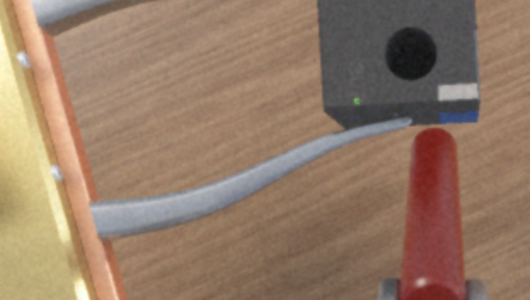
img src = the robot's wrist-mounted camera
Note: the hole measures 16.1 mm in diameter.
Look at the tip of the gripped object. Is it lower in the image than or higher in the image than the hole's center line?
Lower

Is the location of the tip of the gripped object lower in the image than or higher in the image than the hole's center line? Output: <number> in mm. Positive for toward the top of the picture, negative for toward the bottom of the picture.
-29.3

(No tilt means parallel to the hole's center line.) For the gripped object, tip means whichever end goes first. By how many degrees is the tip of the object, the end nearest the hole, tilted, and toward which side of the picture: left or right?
2° to the left

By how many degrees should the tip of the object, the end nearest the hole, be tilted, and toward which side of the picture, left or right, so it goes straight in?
2° to the right

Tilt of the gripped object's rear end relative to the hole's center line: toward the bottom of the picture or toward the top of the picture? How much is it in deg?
26 degrees down

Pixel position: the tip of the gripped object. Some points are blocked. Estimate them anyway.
(434, 148)

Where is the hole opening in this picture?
(410, 53)

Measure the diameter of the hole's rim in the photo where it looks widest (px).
54

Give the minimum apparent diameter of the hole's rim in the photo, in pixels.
53

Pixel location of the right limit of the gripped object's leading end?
(454, 148)

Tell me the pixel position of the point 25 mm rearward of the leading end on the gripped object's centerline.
(433, 181)

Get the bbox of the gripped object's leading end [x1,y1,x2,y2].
[414, 129, 453, 166]

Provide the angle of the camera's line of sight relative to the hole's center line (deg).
12

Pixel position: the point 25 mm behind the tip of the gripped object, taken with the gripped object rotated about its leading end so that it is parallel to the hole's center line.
(430, 139)

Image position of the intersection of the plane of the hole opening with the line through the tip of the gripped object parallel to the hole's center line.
(435, 151)
